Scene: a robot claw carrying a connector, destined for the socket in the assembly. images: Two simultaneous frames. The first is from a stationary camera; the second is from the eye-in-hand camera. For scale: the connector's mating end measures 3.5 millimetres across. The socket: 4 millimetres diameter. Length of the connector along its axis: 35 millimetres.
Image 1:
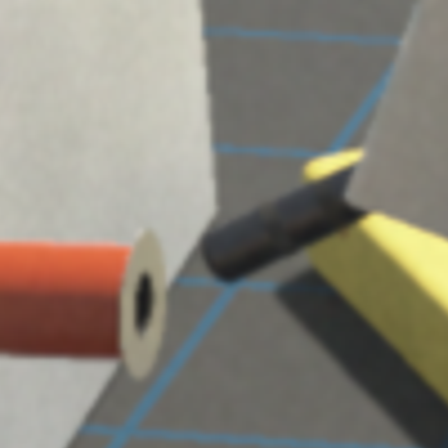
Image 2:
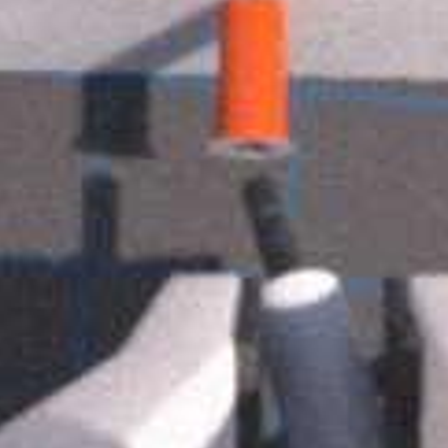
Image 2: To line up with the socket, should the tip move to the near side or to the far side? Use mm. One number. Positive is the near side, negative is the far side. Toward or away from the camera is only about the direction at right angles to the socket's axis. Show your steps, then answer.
Image 2: tip at (256, 182), socket at (251, 147)
Image 1: tip at (210, 262), socket at (142, 304)
Let g be the gap along the axis, d the offset away from image 2's camera, and s the offset to the right in image 2
s ≈ 0.6 mm
In image 2 it looks 3.4 mm out along the axis: 0.97 g + 0.25 d = 3.4
In image 1 it looks -2.6 mm across the axis (down is positive): 0.86 d - 0.51 s = -2.6
Solving: g = 4.2 mm, d = -2.7 mm
So: -2.7
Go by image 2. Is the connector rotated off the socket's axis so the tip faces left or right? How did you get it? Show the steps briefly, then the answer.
Tip at (256, 182)
20 mm back along its center line: (311, 354)
If it were straight, that would be at (255, 388)
The difference has a component of 54.3 px right
At about 10.83 px/mm, that's 54.3 / 10.83 = 5.0 mm
Its back end leans asin(5.0 / 20) = 14° that way, so its tip points left
So: left
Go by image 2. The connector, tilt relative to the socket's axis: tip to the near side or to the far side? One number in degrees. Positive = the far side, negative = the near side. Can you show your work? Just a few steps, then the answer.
If it were straight, the connector would be seen about 77° from end-on
It's seen about 54° from end-on
Its back end leans 77 - 54 = 23° to the near side, so its tip points to the far side
So: 23
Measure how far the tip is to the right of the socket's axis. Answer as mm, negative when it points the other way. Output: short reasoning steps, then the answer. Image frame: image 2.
Tip at (256, 182), socket at (251, 147)
Gap along the axis ≈ 4.2 mm
Pushed straight in, it lands at (257, 140)
Its miss has a component of 5.7 px right
Scale that way ≈ 10.12 px/mm
Offset = 5.7 / 10.12 = 0.6 mm
So: 0.6
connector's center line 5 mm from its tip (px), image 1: (286, 225)
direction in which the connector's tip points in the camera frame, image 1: [-0.90, 0.44, -0.01]
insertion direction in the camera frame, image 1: [-1.00, -0.03, 0.08]
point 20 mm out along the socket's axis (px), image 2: (250, 347)
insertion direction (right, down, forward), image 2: [0.00, -0.98, 0.20]
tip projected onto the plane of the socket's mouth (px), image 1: (141, 260)
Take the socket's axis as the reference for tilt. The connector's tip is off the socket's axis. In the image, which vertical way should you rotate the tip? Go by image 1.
Up
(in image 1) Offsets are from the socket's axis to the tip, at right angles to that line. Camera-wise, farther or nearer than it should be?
Nearer
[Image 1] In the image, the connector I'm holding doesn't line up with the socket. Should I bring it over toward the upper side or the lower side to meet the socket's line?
lower
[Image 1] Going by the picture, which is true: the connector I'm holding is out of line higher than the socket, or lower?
higher
